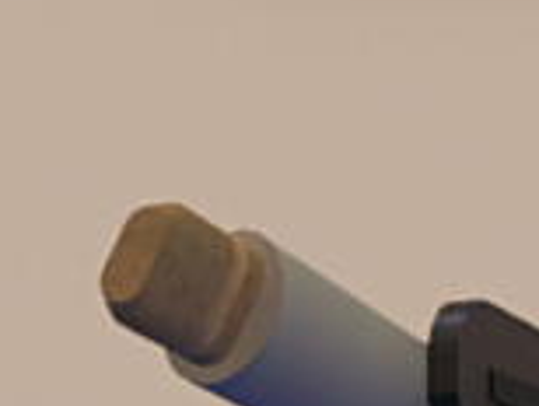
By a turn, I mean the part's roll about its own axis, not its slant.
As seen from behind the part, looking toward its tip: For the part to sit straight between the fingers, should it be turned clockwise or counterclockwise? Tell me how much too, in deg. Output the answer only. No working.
24° clockwise
